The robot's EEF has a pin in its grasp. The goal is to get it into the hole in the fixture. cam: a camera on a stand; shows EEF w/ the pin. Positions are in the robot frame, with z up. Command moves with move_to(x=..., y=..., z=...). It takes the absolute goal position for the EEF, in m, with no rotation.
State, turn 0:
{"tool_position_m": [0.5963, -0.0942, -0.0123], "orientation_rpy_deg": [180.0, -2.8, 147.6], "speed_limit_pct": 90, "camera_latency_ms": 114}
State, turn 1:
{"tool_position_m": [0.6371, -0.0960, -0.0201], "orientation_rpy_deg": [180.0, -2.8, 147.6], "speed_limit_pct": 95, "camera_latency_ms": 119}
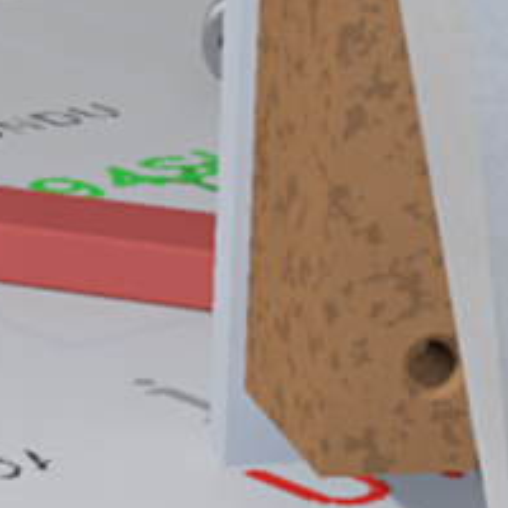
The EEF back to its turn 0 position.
move_to(x=0.5963, y=-0.0942, z=-0.0123)
